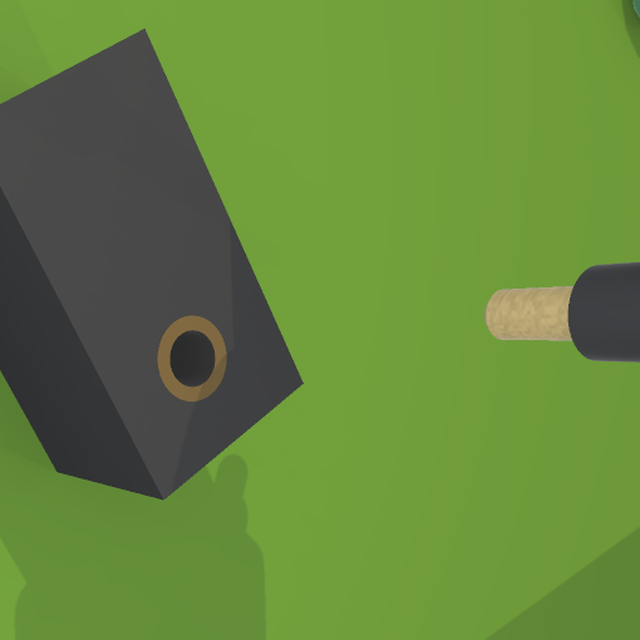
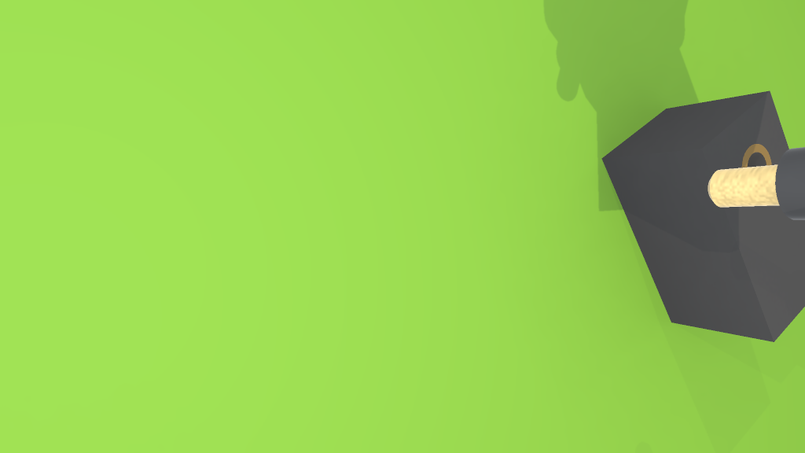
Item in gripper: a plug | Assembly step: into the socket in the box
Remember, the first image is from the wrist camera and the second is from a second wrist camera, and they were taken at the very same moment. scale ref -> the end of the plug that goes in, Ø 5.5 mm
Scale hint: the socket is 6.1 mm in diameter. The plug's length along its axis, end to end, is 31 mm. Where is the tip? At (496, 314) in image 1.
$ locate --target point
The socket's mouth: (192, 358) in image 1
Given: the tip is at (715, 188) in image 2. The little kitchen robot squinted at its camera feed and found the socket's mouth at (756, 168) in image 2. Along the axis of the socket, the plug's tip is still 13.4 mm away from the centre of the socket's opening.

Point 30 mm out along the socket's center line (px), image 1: (440, 360)
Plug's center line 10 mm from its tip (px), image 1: (588, 313)
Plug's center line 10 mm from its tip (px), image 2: (787, 184)
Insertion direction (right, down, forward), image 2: [-0.47, -0.02, 0.88]
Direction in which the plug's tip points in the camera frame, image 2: [-0.51, 0.00, 0.86]
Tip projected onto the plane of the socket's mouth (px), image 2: (641, 191)
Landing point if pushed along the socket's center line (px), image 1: (394, 319)
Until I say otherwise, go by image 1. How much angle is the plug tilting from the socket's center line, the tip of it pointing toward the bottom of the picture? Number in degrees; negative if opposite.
-1
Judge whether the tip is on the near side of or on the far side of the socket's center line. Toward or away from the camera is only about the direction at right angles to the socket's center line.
Far side
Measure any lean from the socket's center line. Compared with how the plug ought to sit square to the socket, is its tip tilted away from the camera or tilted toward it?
Away from the camera
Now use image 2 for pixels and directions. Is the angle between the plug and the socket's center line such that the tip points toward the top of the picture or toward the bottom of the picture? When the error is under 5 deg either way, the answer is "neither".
neither
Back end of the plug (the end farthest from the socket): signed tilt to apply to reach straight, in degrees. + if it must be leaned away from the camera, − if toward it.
-3°
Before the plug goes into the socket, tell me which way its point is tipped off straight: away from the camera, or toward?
Toward
